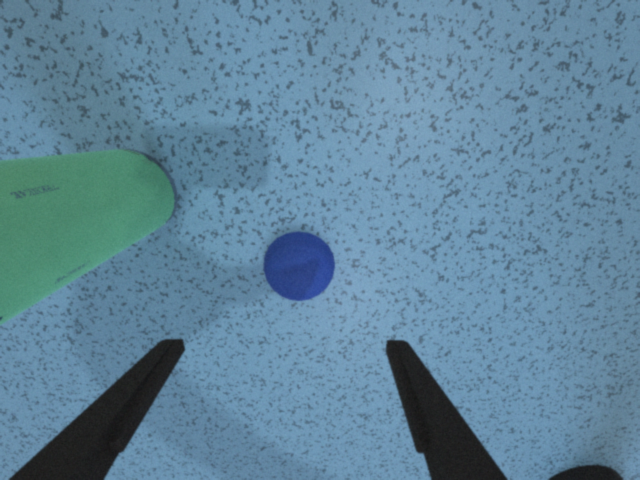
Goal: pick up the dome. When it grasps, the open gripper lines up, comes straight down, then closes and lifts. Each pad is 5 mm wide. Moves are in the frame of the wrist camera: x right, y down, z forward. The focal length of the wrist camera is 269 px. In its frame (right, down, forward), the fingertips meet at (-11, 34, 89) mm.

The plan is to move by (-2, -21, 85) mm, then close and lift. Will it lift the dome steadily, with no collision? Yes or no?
No

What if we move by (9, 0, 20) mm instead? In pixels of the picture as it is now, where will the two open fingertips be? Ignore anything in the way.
(232, 324) and (396, 325)

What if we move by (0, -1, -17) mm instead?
(153, 362) and (401, 364)

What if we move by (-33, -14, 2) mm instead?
(88, 300) and (285, 301)

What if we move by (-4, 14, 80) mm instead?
(243, 316) and (348, 317)

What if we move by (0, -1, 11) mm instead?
(199, 330) and (378, 331)

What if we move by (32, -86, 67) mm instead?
(298, 150) and (412, 151)

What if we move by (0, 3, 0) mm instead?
(184, 352) and (385, 353)

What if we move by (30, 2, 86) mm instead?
(297, 295) and (399, 296)
